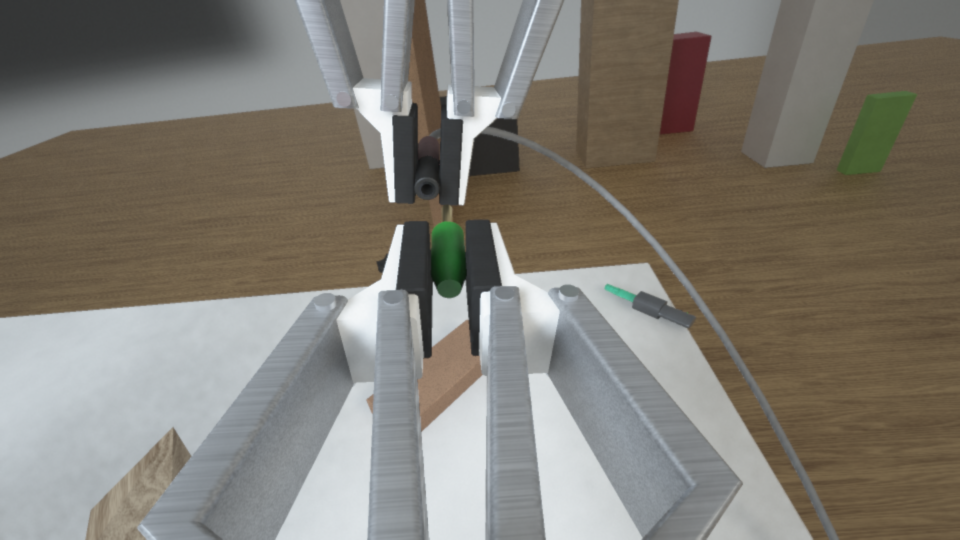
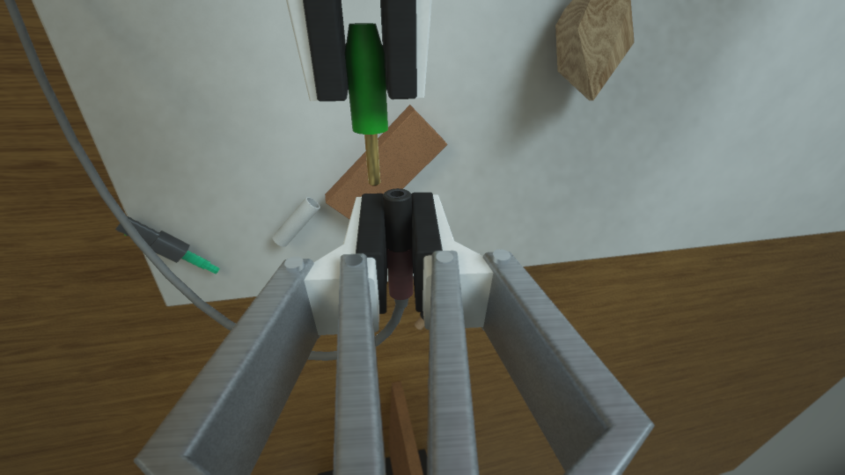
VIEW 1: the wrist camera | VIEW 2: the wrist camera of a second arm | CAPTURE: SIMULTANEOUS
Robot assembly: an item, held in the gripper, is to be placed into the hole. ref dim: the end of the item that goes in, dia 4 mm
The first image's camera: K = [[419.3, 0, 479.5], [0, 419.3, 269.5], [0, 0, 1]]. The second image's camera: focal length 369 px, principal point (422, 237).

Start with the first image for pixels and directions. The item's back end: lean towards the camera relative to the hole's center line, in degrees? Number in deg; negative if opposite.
0
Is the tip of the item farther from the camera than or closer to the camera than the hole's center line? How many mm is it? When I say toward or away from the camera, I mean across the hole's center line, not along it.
7.3 mm farther
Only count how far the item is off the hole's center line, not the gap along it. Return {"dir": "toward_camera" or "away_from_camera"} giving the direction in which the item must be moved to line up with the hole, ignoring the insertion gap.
{"dir": "toward_camera"}
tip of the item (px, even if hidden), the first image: (446, 208)
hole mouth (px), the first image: (427, 189)
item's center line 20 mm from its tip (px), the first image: (447, 238)
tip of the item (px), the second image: (374, 184)
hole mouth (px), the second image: (397, 193)
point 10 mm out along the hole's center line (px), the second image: (395, 163)
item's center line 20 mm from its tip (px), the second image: (369, 122)
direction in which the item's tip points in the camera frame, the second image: [0.00, 0.85, 0.53]
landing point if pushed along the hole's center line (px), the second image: (374, 185)
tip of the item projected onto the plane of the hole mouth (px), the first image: (446, 207)
